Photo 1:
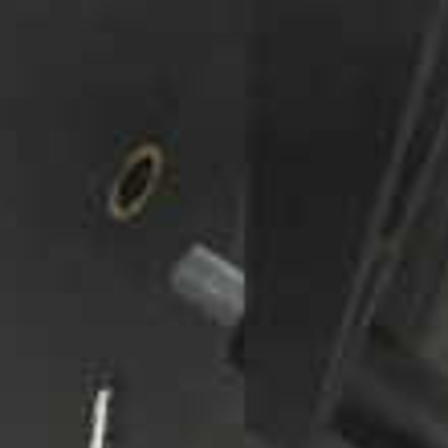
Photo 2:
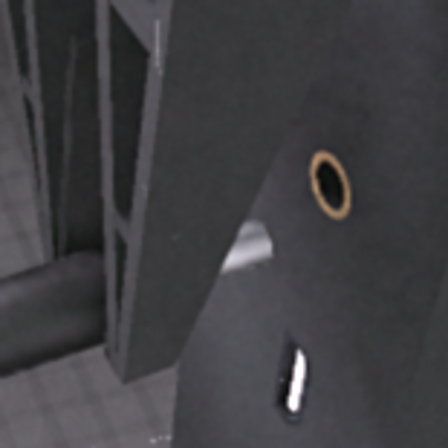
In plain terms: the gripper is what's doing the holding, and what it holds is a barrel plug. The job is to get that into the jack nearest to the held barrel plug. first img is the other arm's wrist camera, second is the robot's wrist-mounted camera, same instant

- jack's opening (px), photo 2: (330, 185)
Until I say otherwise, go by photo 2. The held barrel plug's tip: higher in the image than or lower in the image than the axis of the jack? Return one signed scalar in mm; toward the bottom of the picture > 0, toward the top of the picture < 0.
+4
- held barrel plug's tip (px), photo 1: (181, 265)
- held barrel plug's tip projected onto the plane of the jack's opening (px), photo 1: (125, 232)
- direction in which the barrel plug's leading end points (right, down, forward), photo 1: [-0.71, -0.58, 0.41]
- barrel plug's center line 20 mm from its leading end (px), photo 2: (115, 290)
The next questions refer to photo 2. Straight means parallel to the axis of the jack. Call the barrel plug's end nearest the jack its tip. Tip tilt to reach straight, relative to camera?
2° away from the camera.
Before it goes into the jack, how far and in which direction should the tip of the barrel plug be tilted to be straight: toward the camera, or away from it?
2° away from the camera
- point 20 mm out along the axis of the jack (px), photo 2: (181, 237)
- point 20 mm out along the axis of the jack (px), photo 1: (291, 273)
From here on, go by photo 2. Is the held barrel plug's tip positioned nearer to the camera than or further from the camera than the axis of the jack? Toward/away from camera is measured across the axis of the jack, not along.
further
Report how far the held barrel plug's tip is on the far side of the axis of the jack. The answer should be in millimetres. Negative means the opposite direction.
+5
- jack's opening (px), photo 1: (135, 182)
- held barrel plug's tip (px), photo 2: (266, 239)
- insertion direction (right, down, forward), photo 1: [-0.73, -0.54, 0.41]
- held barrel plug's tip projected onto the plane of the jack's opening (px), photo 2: (320, 220)
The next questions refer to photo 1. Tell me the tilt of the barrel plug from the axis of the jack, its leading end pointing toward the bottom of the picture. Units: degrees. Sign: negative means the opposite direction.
-2
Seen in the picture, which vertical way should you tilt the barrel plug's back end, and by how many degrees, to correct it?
Up, 2°
